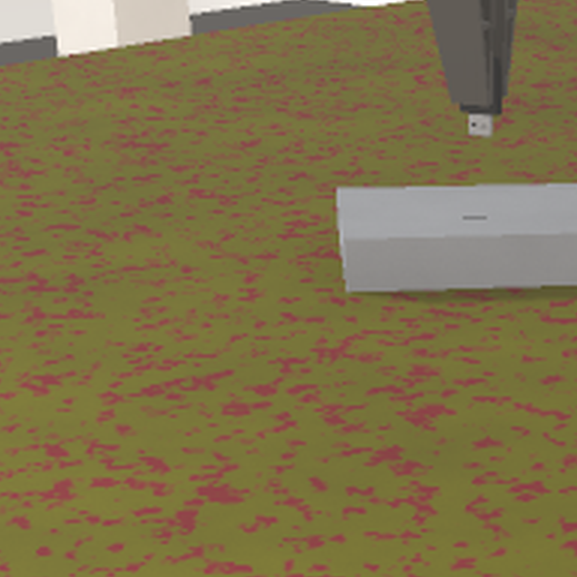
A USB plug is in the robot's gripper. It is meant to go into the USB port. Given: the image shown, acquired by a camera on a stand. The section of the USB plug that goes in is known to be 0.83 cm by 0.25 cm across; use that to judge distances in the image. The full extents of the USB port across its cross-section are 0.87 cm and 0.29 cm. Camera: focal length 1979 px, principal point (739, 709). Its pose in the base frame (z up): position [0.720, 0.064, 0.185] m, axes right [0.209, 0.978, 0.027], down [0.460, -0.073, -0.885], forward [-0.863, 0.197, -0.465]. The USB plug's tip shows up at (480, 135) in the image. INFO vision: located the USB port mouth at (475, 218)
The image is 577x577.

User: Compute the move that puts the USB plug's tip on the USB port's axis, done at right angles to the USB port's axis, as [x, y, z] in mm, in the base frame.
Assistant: [0.3, -2.7, 0.0]
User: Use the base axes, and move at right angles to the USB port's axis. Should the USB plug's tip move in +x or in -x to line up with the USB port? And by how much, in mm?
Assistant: Hard to tell from this view: probably between 3.0 mm -x and 14.0 mm +x. I'd look again from closer, or from another side.
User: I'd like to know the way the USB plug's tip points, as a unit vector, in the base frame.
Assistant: [0.12, -0.07, -0.99]
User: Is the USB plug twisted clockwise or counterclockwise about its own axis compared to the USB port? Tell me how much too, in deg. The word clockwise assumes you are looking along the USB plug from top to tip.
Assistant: Can't tell exactly from this view: somewhere between 61° clockwise and 5° clockwise. I'd look again from closer, or from another side.
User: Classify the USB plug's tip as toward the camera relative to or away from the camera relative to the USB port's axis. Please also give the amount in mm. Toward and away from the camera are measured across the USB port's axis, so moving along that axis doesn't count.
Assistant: Hard to tell from this view: somewhere between 6.0 mm toward and 11.0 mm away. A closer look or another angle would help.
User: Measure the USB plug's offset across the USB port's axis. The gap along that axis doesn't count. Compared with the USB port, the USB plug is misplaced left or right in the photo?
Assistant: Right
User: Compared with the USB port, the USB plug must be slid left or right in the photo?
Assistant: Left
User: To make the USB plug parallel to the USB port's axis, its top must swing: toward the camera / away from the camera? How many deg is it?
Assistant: Hard to tell from this view: probably between 26° toward and 3° away. A closer look or another angle would help.
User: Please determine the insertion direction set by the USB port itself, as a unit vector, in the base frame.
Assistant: [0.00, 0.00, -1.00]
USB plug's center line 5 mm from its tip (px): (480, 120)
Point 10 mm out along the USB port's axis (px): (473, 188)
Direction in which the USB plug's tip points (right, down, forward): [-0.07, 0.94, 0.34]
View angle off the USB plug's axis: 86°
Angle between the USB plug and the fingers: 11°
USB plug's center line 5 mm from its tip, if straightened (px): (479, 120)
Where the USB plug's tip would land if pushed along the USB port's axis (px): (482, 218)
